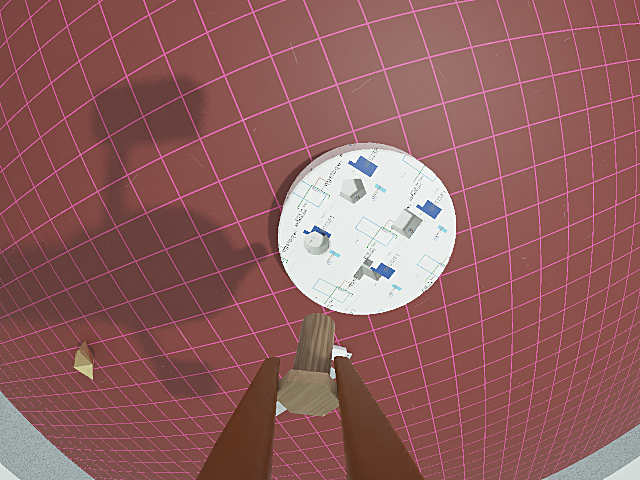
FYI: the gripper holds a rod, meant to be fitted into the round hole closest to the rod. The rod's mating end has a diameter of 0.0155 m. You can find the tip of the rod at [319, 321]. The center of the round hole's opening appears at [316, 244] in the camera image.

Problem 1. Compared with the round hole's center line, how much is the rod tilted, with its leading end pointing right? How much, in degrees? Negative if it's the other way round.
+7

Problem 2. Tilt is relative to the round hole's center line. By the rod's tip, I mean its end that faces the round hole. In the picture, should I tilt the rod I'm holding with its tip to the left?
Yes

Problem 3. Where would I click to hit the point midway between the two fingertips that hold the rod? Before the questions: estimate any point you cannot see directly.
[306, 360]

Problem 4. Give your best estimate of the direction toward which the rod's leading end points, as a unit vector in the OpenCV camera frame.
[0.12, -0.52, 0.85]

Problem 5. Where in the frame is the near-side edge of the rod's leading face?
[318, 313]

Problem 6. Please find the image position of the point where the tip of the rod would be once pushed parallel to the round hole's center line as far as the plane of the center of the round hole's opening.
[316, 244]

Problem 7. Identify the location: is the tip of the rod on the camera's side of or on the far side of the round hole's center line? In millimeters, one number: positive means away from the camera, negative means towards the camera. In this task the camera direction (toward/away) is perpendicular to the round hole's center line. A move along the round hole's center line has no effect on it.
0

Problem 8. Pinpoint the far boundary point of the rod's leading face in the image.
[319, 330]

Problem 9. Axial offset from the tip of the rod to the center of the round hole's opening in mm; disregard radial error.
85 mm

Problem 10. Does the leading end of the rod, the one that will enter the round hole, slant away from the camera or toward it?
toward

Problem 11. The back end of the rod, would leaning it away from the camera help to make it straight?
No

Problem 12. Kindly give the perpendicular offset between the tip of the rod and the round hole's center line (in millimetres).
0 mm
